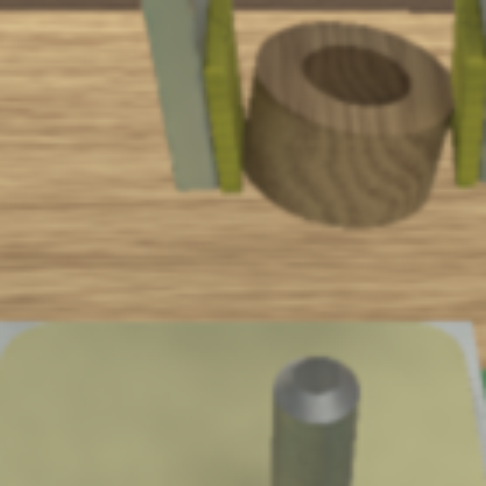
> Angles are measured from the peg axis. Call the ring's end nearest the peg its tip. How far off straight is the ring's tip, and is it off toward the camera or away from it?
4°, toward the camera

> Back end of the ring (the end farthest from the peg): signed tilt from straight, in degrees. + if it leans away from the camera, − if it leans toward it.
4°

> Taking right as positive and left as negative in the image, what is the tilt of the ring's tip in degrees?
-7°

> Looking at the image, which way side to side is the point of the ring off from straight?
Left

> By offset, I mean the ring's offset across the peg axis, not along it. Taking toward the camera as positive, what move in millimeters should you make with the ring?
28.0 mm

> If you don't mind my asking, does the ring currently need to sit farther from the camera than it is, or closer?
closer

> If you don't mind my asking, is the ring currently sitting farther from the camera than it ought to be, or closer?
farther

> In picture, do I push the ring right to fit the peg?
No
